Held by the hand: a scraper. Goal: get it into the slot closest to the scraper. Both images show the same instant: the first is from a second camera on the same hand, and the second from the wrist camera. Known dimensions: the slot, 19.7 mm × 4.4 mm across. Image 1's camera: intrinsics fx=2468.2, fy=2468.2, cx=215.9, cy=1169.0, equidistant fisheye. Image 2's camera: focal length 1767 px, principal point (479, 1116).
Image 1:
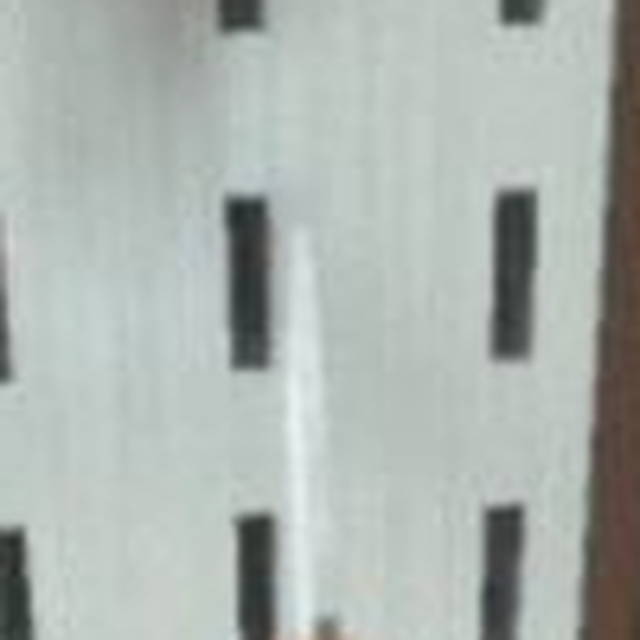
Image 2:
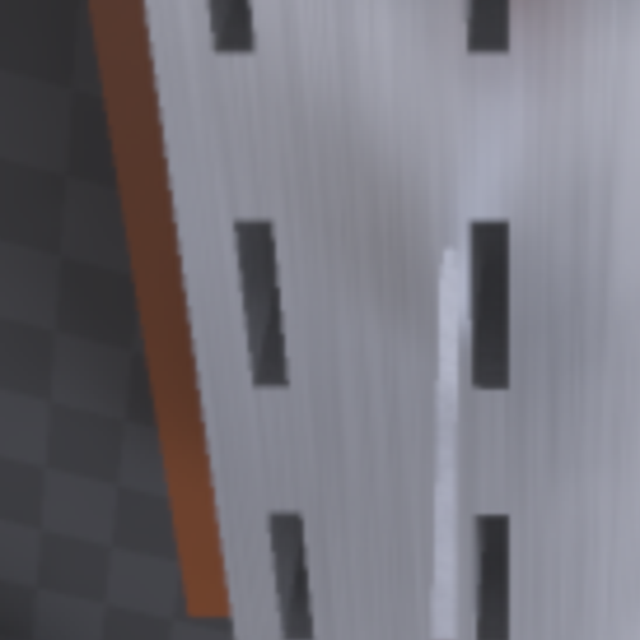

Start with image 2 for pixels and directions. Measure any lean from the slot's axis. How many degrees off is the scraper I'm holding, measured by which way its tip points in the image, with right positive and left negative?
-3°
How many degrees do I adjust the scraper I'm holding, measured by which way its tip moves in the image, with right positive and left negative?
3°
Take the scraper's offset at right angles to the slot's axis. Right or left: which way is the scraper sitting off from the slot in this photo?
left
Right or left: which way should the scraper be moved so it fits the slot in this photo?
right
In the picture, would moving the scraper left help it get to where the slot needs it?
No
